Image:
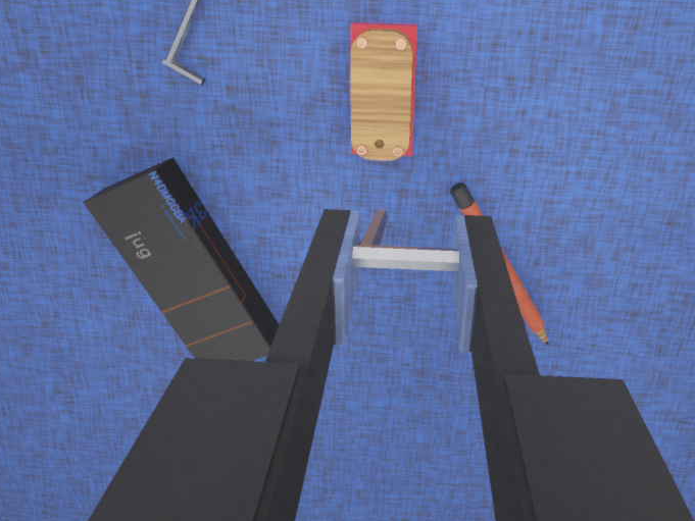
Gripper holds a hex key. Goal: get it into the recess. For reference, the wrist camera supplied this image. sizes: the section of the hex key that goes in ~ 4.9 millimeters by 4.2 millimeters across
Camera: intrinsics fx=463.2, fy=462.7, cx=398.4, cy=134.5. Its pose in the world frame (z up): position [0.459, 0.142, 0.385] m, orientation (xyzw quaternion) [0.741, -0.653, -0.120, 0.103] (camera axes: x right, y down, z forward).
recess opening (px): (379, 144)
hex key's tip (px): (381, 215)
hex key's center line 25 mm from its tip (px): (375, 229)
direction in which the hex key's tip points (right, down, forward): [0.02, 0.02, 1.00]
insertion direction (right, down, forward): [0.04, -0.31, 0.95]
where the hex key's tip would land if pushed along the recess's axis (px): (393, 140)

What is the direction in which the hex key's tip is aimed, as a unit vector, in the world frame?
[-0.33, -0.02, -0.94]

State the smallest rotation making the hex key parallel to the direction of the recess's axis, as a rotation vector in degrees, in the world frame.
[1, -19, 0]

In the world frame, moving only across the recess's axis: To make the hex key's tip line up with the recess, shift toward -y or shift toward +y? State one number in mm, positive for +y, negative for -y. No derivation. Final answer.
6.9

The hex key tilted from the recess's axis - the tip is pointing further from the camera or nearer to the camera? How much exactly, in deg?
19° further

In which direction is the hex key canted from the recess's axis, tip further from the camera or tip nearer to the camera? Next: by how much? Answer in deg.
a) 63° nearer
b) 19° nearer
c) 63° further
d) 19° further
d

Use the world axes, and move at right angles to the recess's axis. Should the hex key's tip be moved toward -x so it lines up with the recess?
yes

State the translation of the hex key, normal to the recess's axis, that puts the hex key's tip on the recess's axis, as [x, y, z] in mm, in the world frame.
[-3.0, 6.9, 0.0]

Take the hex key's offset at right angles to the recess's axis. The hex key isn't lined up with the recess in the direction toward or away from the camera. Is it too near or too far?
Too near

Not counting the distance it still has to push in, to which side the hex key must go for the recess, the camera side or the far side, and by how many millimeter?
To the far side, 3.6 mm.
